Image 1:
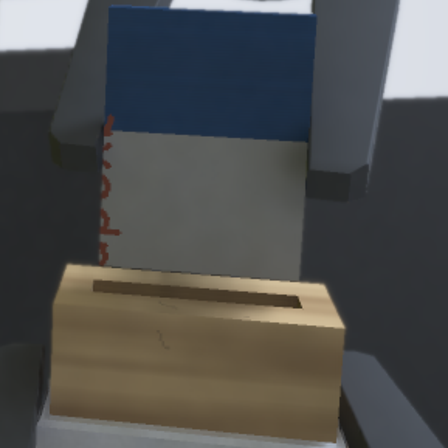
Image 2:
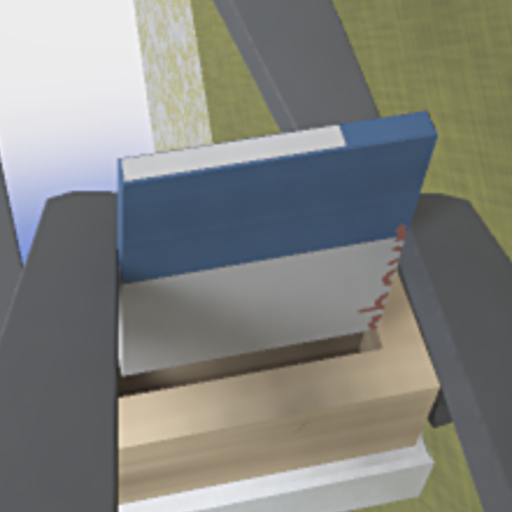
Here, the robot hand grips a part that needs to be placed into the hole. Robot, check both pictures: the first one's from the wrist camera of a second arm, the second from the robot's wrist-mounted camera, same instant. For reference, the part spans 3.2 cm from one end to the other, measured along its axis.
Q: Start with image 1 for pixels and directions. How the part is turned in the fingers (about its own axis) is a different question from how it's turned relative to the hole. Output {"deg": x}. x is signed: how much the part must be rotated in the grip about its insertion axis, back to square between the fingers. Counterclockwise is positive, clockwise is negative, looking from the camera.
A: {"deg": -10}

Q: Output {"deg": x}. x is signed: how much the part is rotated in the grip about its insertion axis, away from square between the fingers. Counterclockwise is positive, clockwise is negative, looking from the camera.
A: {"deg": 10}
